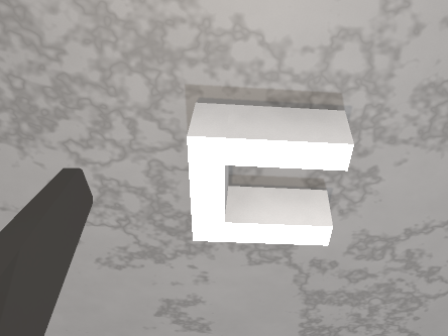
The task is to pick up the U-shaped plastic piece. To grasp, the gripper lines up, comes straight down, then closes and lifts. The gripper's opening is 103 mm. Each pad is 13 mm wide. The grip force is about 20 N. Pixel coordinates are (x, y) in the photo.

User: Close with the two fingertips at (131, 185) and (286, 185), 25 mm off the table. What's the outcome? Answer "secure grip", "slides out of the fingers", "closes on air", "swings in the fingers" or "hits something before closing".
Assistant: secure grip
